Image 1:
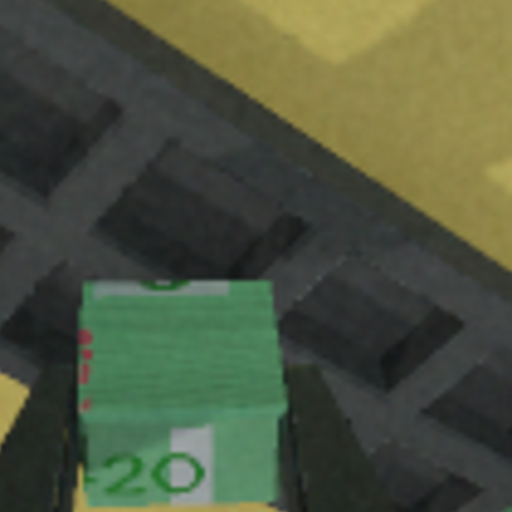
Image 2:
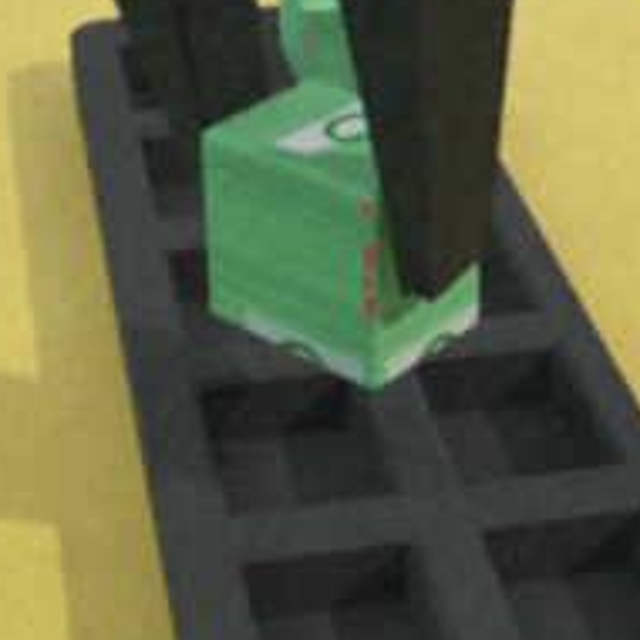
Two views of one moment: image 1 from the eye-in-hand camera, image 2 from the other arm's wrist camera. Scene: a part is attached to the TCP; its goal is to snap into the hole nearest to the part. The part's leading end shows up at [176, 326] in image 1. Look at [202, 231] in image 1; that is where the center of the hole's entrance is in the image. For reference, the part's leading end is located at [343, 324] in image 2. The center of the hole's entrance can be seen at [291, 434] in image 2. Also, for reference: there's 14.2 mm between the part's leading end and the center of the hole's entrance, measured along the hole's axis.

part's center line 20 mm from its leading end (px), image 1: [181, 440]
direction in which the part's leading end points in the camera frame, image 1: [-0.03, -0.50, 0.87]
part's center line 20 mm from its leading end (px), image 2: [342, 163]
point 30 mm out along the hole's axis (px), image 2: [286, 205]
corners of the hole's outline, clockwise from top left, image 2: [197, 382], [348, 364], [393, 489], [228, 511]
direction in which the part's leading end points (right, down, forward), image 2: [-0.02, 0.85, 0.52]
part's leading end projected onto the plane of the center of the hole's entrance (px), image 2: [344, 427]
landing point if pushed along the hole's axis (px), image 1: [175, 258]

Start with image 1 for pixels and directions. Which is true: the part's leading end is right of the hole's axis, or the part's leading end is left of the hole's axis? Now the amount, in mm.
left, 4 mm

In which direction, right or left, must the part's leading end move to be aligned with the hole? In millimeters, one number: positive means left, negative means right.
-4

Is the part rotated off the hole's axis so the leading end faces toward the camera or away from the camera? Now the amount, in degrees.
toward, 1°

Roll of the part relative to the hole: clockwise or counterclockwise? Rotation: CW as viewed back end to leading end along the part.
counterclockwise

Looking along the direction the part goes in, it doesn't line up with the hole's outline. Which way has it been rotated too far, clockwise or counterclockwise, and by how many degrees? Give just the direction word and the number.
counterclockwise 38

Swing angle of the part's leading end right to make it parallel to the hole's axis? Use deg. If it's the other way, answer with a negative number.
+1

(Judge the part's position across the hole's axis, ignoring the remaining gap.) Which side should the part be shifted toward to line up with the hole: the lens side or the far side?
the lens side

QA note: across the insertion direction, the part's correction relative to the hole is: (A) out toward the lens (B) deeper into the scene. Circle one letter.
A

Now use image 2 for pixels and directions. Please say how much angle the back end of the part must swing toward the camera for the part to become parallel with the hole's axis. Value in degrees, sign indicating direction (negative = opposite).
+1
